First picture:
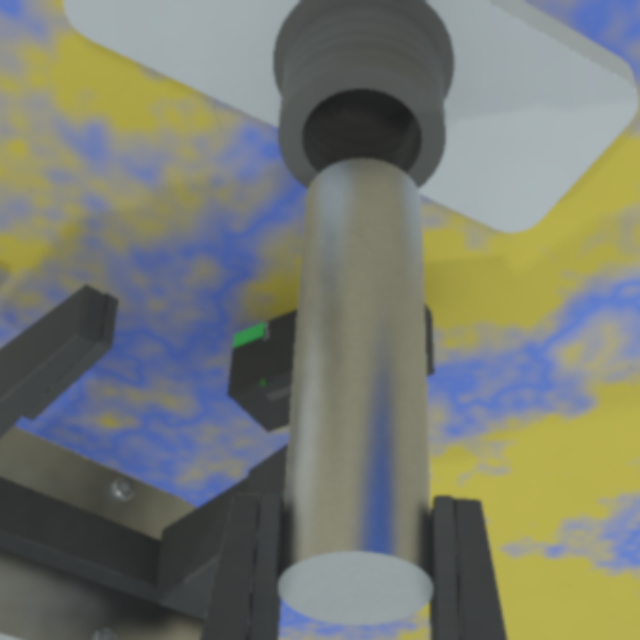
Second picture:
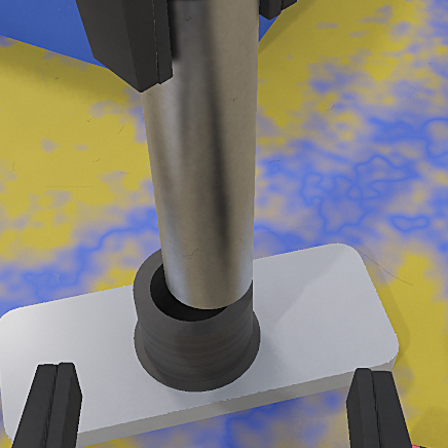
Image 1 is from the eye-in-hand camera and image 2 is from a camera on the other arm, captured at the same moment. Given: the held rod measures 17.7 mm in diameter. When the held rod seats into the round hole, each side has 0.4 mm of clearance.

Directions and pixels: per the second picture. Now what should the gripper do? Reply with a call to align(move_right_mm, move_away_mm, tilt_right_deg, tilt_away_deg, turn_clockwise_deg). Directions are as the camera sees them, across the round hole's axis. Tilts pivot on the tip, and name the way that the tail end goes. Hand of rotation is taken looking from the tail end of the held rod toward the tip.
align(-3.5, 3.8, 0, 0, 0)
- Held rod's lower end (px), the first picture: (363, 206)
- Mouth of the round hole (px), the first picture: (361, 141)
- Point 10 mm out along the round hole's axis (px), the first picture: (361, 184)
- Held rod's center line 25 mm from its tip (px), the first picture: (360, 327)
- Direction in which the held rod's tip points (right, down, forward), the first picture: [0.01, -0.81, 0.58]
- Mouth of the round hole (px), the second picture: (192, 286)
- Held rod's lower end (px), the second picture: (208, 273)
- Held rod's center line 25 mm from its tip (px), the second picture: (204, 184)
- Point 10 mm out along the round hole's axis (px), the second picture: (190, 256)
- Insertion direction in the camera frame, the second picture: [0.02, 0.55, 0.83]
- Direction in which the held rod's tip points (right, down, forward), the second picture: [0.02, 0.55, 0.83]
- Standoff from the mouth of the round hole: 9 mm
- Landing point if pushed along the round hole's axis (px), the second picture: (210, 299)
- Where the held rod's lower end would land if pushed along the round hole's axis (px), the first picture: (363, 168)
